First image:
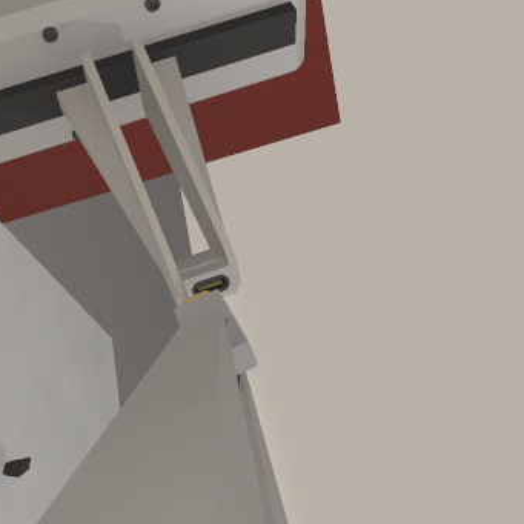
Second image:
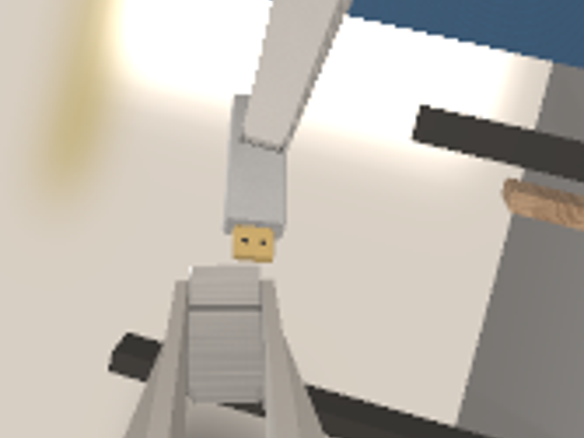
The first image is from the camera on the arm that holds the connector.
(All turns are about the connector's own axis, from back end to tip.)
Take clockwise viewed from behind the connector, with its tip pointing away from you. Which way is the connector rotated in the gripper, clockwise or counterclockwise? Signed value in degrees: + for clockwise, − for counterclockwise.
0
